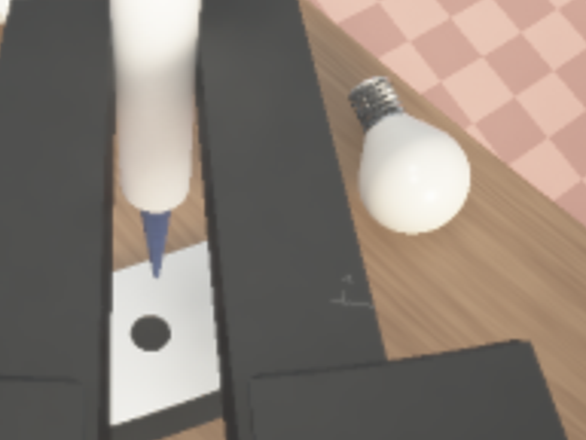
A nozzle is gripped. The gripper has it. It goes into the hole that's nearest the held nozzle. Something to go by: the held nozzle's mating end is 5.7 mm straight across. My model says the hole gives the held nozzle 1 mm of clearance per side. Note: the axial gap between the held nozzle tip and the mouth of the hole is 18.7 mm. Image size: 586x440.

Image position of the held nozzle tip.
[156, 275]
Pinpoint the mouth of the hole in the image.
[150, 333]
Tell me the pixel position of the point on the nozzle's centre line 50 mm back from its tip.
[155, 131]
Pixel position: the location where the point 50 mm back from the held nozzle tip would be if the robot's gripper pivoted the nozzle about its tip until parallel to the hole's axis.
[151, 181]
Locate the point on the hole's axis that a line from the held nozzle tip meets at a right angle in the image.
[148, 314]
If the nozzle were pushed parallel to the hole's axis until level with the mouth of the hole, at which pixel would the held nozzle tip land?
[157, 298]
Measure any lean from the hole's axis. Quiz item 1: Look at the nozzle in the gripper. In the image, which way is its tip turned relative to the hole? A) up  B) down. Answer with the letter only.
B
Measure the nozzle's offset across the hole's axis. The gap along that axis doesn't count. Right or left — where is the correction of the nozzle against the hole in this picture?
Left
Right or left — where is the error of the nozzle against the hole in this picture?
Right
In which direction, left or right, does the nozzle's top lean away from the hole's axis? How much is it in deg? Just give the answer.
0°
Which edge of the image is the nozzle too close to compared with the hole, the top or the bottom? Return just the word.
top
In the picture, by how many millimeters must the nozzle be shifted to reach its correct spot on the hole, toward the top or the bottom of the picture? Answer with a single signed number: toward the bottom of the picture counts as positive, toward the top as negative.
+7 mm
